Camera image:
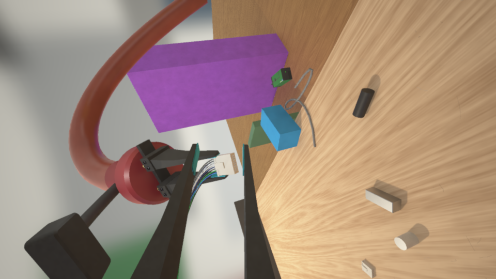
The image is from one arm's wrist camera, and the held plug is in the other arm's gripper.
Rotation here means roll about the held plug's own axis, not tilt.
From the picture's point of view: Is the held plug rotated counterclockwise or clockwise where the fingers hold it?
clockwise
